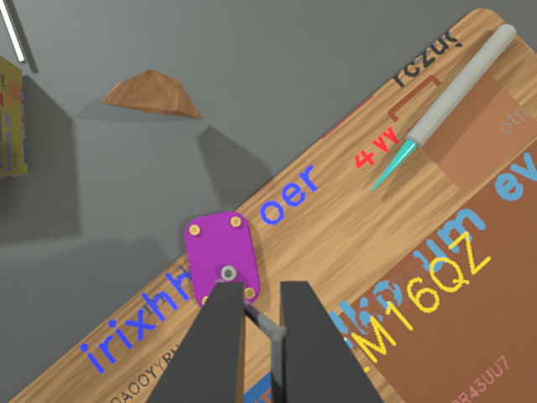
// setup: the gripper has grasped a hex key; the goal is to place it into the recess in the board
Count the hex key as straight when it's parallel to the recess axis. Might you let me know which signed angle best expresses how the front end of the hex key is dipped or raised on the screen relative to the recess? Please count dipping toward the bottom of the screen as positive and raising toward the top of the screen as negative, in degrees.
-3°

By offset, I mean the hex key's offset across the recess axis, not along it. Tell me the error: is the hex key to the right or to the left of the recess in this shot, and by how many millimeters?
To the left, 1.3 millimeters

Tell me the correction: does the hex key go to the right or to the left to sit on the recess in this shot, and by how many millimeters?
To the right, 1.3 millimeters

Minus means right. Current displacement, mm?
1.3 mm

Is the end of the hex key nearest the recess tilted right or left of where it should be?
left

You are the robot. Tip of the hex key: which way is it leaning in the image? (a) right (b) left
b

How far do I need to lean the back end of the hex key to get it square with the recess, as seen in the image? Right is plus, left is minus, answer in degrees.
-18°

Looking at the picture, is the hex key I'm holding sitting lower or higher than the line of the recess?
lower
